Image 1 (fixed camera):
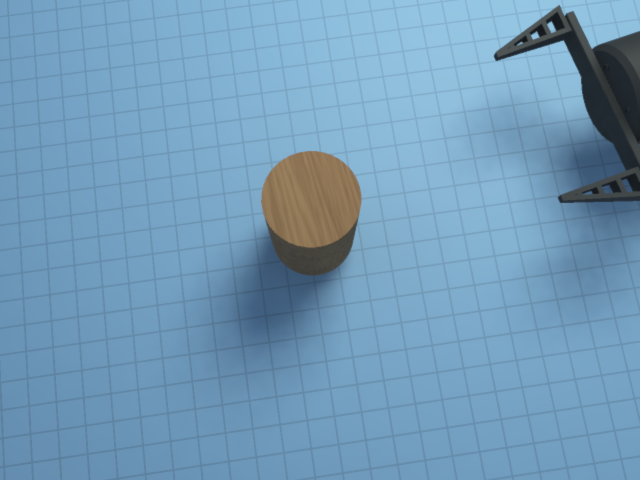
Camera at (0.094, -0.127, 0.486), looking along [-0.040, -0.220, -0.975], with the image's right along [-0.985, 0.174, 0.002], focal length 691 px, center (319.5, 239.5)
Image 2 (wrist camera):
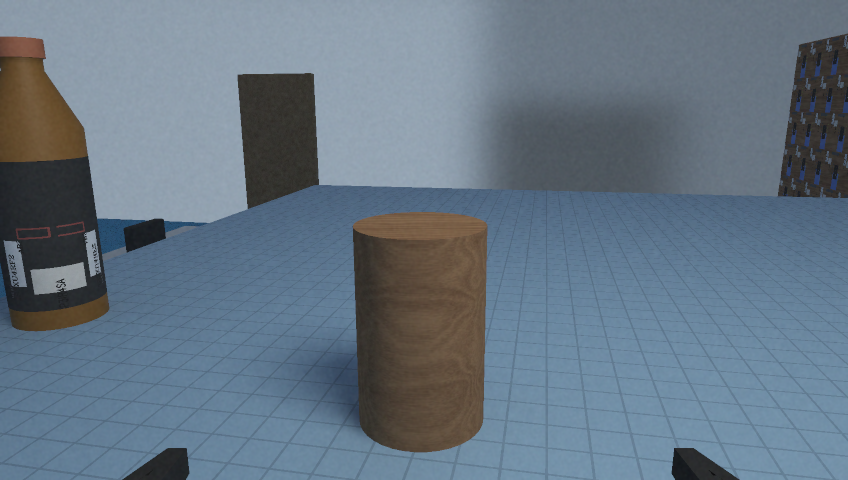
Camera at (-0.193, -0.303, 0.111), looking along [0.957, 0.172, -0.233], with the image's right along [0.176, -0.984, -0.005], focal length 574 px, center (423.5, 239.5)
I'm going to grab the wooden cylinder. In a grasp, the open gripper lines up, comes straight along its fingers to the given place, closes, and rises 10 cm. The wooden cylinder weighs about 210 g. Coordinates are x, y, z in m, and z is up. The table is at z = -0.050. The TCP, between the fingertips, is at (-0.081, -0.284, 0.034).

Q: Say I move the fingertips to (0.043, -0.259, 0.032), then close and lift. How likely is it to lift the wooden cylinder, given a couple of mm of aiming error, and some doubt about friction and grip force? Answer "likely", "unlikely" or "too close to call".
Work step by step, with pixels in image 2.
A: Open fingertips: (297, 289) and (544, 289)
Their height above the table: 0.082 m
Way in: clear.
Between the pads: nothing. They close 0.002 m short of it.
Answer: unlikely

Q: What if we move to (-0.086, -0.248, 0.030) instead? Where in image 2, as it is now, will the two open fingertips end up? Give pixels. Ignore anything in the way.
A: (34, 472) and (507, 472)
